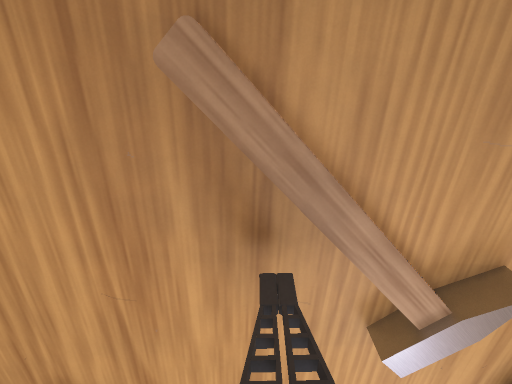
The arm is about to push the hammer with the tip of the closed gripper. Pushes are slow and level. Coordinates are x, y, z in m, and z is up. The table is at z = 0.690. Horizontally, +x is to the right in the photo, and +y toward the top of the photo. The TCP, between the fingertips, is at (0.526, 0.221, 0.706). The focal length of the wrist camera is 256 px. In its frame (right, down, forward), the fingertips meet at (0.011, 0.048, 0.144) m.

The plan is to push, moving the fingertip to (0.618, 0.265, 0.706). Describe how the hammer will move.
It slides, and turns clockwise by about 45° (seen from above).
